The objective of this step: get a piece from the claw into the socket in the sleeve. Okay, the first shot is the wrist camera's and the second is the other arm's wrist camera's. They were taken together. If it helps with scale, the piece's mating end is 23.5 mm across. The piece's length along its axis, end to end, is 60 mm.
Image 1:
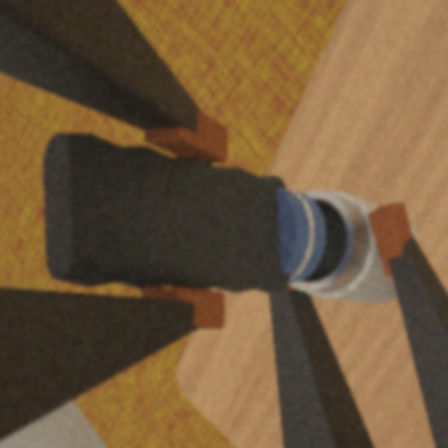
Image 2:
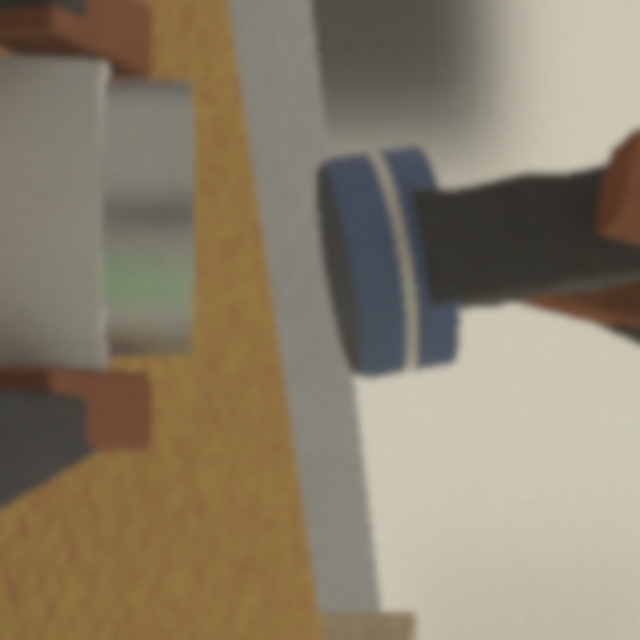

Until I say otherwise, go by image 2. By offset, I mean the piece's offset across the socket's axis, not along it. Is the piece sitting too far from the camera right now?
No
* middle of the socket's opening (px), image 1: [311, 240]
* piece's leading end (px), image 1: [294, 238]
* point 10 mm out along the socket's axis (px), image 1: [289, 235]
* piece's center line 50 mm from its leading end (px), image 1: [106, 212]
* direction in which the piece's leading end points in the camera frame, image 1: [0.65, 0.01, 0.76]
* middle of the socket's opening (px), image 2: [191, 221]
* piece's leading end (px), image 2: [337, 271]
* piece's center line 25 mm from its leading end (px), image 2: [562, 235]
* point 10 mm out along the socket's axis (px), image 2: [287, 224]
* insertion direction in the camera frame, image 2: [-0.97, 0.00, -0.24]
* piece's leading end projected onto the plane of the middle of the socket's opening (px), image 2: [191, 267]
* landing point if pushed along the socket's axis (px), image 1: [327, 245]
